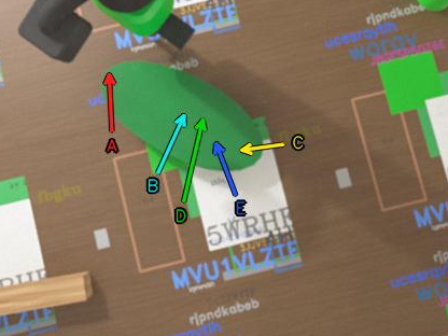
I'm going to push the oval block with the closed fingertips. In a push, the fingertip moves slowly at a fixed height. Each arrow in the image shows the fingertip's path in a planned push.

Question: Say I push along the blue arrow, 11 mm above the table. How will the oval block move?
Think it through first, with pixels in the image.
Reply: The push goes from [235, 194] to [216, 143].
In the image, it goes mostly up.
The center of mass is at [182, 117].
The push's line passes right of the center of mass.
Pushing up, right of the center of mass, turns it counterclockwise.
Answer: It slides, and turns counterclockwise by about 15° (seen from above).
